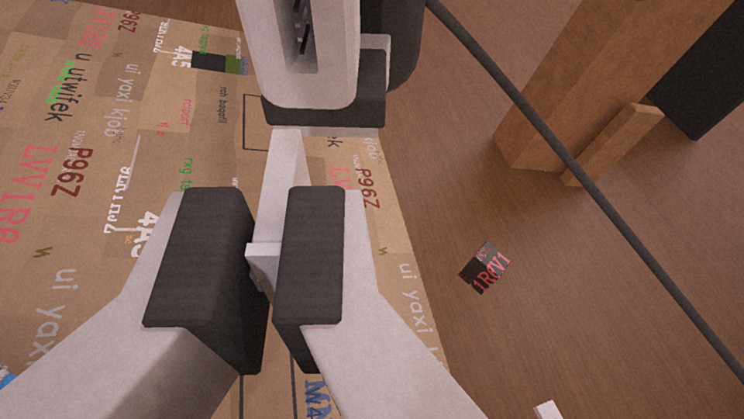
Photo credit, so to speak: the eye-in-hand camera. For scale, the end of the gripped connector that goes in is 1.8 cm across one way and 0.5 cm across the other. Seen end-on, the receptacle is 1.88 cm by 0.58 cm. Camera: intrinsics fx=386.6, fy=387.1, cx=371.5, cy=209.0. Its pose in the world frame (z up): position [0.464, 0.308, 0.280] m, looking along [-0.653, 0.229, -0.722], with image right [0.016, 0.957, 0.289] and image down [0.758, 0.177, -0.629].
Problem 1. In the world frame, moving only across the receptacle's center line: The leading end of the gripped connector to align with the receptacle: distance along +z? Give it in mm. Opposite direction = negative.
22.8
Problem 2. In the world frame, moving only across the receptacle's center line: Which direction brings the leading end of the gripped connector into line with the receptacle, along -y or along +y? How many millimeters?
4.1 mm -y
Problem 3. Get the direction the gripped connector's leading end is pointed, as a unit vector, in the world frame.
[-1.00, -0.03, 0.09]
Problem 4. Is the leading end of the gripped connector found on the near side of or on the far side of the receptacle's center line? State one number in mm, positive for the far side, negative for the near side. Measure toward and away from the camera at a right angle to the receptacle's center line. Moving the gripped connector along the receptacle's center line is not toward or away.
22.8
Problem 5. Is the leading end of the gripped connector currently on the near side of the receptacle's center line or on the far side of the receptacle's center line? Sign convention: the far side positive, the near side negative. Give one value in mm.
22.8
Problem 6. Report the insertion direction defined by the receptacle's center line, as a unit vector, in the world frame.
[-0.99, 0.02, 0.11]
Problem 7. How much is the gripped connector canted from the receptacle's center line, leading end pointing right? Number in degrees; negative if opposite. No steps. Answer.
-3
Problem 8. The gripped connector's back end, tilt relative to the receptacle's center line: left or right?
right
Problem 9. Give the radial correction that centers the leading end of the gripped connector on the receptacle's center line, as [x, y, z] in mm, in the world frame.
[2.4, -4.1, 22.8]
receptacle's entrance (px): x=295, y=23
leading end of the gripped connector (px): x=294, y=162
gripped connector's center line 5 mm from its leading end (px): x=291, y=181
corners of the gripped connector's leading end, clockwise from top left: x=272, y=127, x=300, y=127, x=312, y=190, x=289, y=190
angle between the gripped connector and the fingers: 0 deg
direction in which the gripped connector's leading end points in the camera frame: [-0.02, -0.82, 0.57]
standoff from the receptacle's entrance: 9.0 mm
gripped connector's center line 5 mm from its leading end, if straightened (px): x=290, y=181
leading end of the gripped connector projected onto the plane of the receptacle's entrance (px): x=300, y=130
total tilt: 3 deg
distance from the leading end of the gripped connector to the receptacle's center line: 23.3 mm
